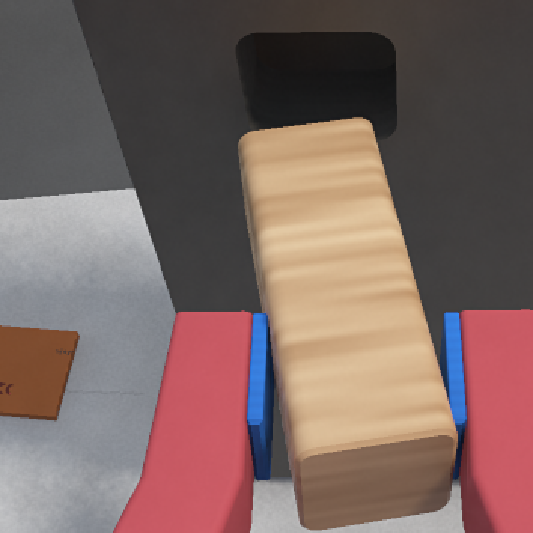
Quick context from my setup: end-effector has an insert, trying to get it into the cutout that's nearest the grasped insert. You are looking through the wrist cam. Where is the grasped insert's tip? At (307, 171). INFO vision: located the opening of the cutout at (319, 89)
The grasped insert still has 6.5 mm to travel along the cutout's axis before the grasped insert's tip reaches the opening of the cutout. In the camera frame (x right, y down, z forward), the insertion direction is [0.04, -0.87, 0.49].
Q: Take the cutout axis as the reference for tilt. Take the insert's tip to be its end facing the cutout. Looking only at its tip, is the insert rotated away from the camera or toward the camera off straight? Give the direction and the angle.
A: Away from the camera, 7°

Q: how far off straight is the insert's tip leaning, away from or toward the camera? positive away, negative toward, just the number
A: +7°

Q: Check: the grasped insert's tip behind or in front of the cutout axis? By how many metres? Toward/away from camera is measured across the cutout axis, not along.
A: Behind, 0.0096 m

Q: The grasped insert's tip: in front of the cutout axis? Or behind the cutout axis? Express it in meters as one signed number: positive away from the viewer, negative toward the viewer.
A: 0.0096

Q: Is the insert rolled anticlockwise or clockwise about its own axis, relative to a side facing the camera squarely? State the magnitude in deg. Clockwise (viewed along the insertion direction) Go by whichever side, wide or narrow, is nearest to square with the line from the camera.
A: Clockwise, 7 degrees

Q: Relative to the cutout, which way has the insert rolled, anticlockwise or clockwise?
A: Clockwise

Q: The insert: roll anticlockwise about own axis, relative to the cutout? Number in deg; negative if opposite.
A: -3

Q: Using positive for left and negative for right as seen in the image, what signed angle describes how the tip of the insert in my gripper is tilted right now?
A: 12°

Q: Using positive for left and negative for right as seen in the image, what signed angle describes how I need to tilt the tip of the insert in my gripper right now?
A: -12°
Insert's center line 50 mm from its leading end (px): (374, 474)
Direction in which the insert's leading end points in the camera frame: [-0.18, -0.80, 0.57]
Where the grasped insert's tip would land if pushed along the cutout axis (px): (309, 135)
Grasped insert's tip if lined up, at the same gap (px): (316, 126)
